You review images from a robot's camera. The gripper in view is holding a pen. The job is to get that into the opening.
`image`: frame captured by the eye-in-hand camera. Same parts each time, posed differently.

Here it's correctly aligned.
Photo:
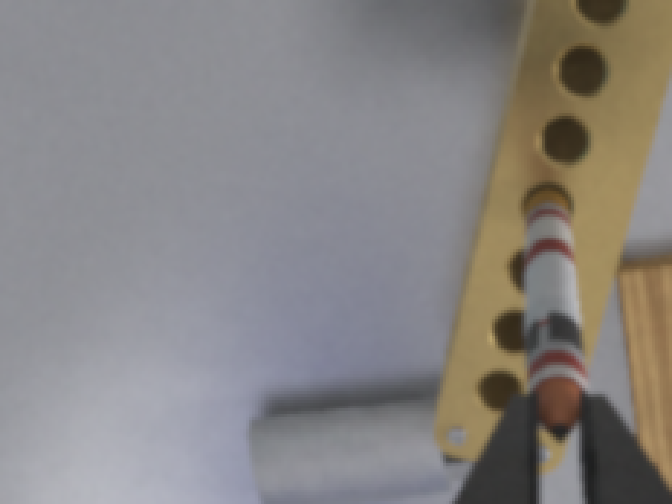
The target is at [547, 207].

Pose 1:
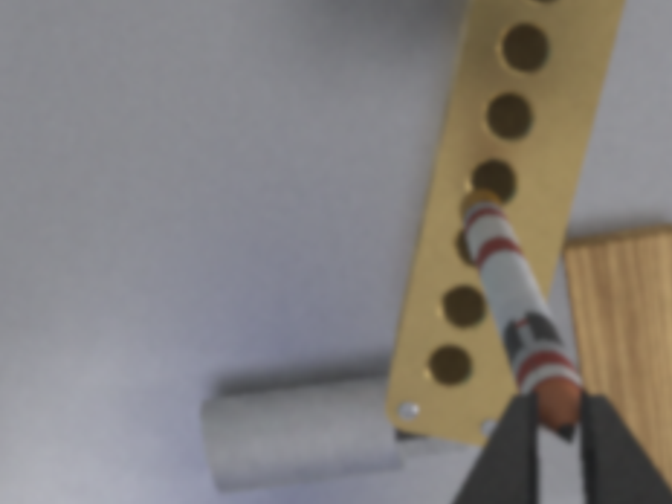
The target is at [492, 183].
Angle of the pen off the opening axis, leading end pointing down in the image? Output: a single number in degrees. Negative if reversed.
0

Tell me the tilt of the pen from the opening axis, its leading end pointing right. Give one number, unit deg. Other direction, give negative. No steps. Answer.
-5
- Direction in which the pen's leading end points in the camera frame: [-0.13, -0.42, 0.90]

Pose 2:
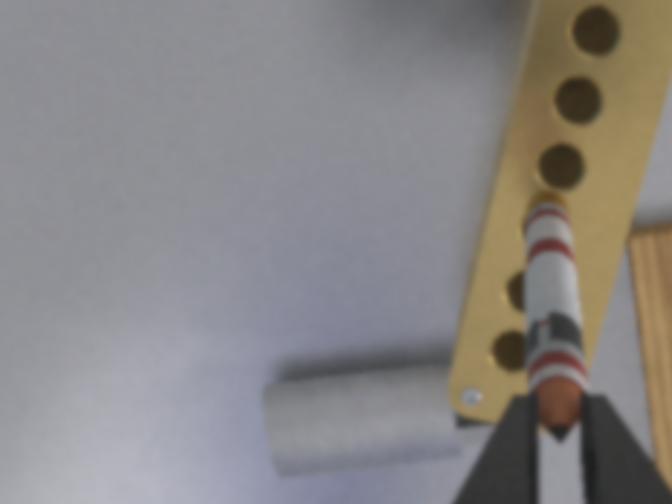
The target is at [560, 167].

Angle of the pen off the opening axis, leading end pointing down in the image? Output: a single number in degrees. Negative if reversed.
0

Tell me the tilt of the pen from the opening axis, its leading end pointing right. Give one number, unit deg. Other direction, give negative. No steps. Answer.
0
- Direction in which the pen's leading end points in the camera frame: [0.00, -0.42, 0.91]

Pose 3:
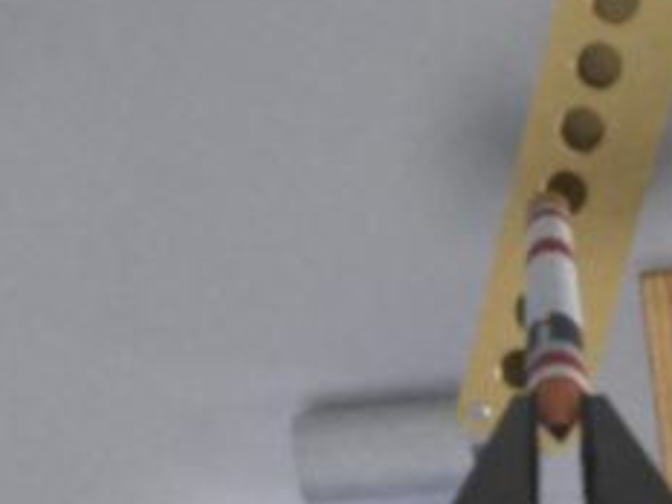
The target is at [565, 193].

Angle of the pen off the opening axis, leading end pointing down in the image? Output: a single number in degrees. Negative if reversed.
-7

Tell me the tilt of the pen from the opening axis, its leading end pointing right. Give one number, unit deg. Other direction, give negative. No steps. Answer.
-4
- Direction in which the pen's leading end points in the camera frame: [0.00, -0.42, 0.91]

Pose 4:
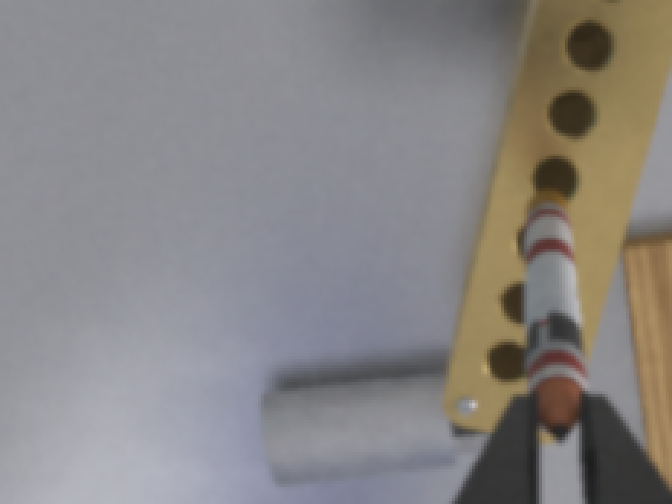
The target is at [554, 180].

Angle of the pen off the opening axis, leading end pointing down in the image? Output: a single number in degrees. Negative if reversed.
0

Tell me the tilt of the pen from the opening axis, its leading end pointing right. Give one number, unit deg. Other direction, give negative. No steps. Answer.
0
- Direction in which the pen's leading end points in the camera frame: [0.00, -0.42, 0.91]

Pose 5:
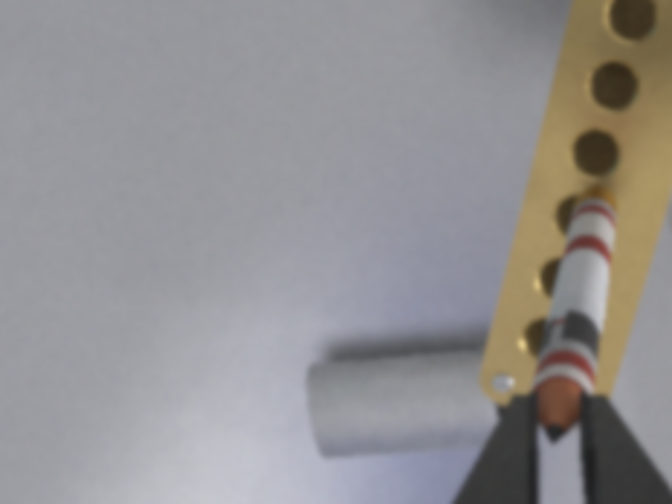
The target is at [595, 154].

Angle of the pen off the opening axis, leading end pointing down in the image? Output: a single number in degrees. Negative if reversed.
0

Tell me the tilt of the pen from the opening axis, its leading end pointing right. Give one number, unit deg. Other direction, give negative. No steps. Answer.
0
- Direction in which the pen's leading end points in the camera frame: [0.09, -0.43, 0.90]

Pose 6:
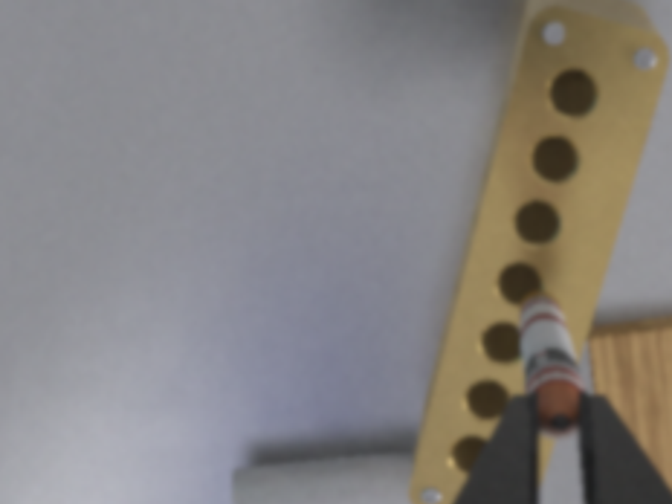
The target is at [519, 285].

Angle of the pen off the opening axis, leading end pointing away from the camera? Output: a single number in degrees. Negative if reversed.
11

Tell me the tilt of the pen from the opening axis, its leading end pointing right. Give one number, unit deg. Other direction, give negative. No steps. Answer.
-1
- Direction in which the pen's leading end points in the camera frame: [-0.01, -0.24, 0.97]

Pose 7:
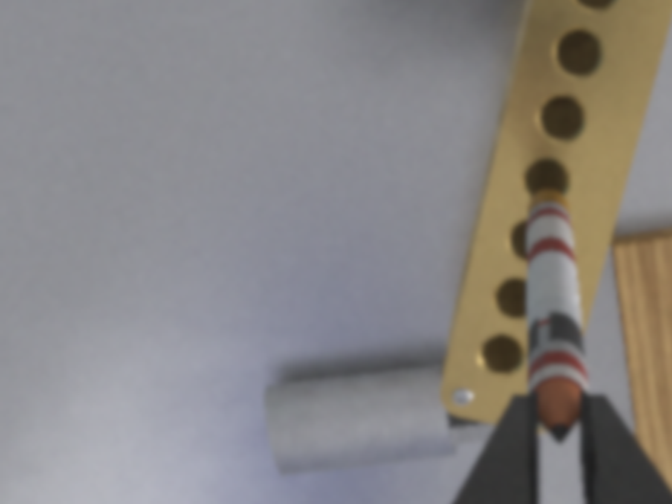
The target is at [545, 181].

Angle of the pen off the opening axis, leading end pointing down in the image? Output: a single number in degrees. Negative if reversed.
0

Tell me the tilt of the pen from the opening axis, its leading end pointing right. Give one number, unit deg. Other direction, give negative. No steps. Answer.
0
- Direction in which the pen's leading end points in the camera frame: [0.00, -0.43, 0.91]
